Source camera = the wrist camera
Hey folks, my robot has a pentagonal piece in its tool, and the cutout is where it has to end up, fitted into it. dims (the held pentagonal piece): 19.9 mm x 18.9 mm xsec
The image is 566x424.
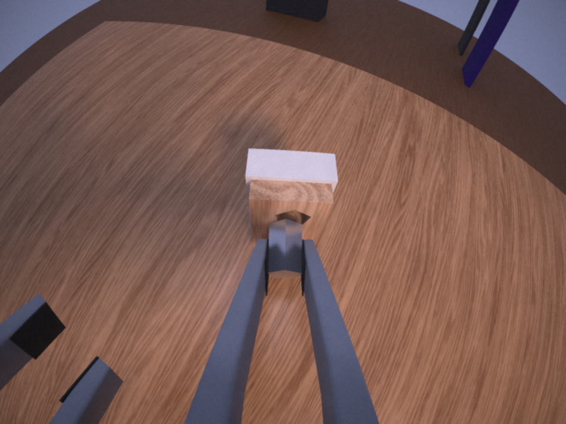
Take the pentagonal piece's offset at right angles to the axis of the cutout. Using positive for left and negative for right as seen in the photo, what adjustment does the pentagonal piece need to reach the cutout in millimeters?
-4.1 mm

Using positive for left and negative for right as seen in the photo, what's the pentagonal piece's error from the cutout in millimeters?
+4.1 mm

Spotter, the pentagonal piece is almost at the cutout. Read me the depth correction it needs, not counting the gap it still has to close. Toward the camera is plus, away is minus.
+8.2 mm

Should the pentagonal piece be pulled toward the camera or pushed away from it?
pulled
